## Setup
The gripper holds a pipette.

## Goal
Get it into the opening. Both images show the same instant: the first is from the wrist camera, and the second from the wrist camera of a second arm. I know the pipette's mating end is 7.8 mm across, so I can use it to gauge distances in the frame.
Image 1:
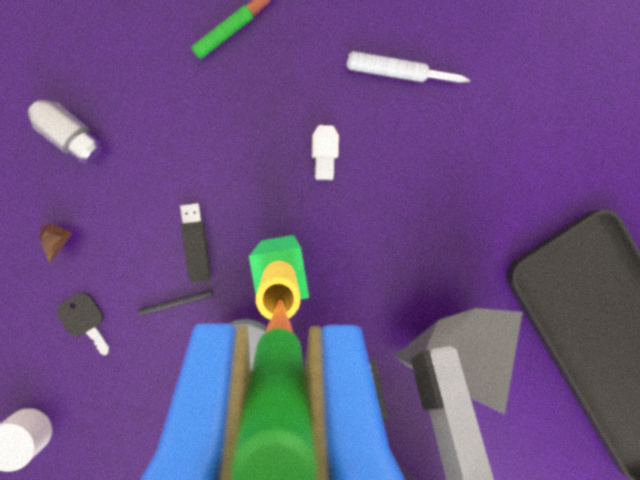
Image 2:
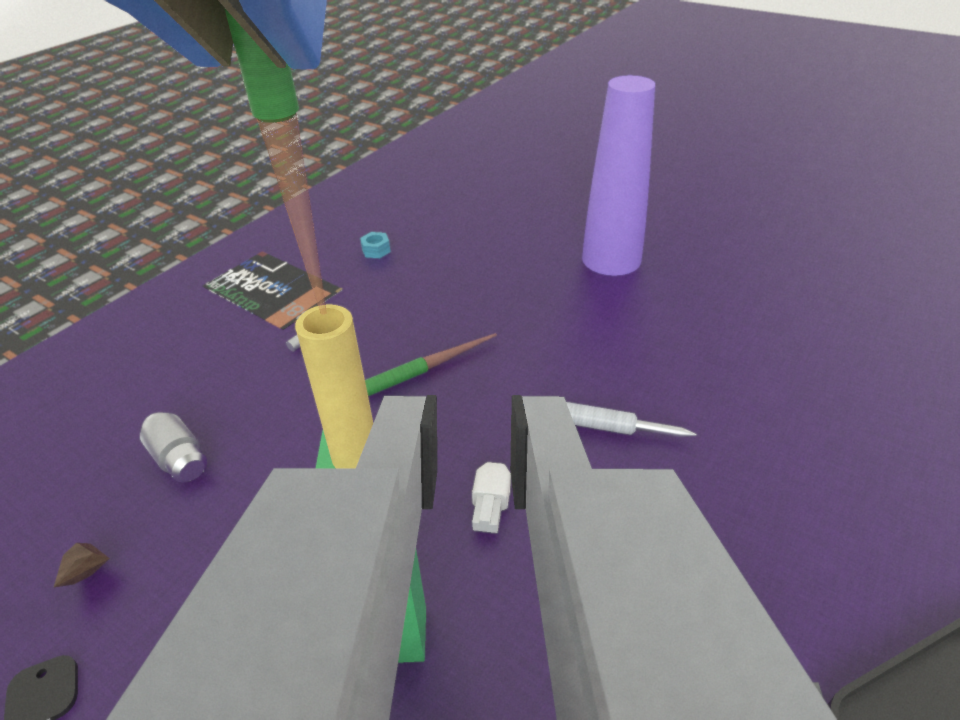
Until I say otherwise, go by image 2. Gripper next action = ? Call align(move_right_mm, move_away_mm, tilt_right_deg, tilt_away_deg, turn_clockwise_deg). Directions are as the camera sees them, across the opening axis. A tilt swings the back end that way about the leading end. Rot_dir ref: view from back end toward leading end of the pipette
align(-0.4, 0.7, 0, 0, 0)
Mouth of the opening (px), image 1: [278, 299]
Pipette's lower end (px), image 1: [280, 302]
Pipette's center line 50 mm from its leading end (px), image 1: [278, 348]
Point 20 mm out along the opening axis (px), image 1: [277, 312]
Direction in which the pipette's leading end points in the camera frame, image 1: [-0.08, -0.06, 1.00]
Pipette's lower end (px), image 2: [323, 312]
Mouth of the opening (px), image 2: [323, 320]
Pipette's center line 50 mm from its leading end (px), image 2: [276, 115]
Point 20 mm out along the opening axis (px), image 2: [307, 253]
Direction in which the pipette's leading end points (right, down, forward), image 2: [0.03, 0.75, 0.66]
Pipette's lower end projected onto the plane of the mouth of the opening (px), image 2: [325, 321]
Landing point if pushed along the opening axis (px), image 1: [280, 300]
